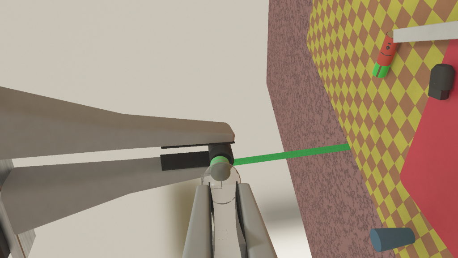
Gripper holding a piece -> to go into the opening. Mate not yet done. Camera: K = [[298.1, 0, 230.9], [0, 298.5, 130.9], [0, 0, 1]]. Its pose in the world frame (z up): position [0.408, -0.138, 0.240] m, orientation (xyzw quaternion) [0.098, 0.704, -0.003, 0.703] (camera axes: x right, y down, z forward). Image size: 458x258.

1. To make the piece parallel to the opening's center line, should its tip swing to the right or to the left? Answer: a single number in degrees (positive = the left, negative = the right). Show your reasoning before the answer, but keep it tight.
Tip at [219, 163]
50 mm back along its center line: [227, 237]
If it were straight, that would be at [232, 238]
The difference has a component of 4.7 px to the left
At about 2.63 px/mm, that's 4.7 / 2.63 = 1.8 mm
Its back end leans asin(1.8 / 50) = 2° that way, so its tip points to the right
Answer: 2
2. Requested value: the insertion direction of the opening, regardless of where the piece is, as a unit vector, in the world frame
[0.79, -0.61, 0.05]
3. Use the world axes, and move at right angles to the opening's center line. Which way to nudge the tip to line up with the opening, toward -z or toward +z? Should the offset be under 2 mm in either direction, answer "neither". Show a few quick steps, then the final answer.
Move to the right ≈ 1.4 mm, along [0.04, -0.04, -1.00]
Move further from the camera ≈ 0.1 mm, along [0.61, 0.79, -0.01]
z: 1.4 × -1.0 + 0.1 × -0.01 = -1.4 mm
Answer: neither
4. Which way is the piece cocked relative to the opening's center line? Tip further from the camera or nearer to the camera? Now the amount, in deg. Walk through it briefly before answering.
If it were straight, the piece would be seen about 35° from end-on
It's seen about 34° from end-on
Its back end leans 35 - 34 = 1° nearer to the camera, so its tip points further from the camera
Answer: further, 1 deg
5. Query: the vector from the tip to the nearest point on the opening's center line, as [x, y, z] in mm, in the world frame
[0.1, 0.0, -1.4]
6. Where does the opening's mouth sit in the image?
[222, 161]
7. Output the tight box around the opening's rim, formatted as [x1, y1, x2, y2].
[212, 153, 232, 169]
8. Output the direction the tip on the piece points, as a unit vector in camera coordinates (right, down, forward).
[-0.09, -0.47, 0.88]
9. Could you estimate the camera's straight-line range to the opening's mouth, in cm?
16.0 cm
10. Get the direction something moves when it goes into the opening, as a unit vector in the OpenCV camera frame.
[-0.13, -0.48, 0.87]
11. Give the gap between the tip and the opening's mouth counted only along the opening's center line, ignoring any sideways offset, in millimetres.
1.4 mm
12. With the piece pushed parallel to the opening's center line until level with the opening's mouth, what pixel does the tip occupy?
[219, 162]
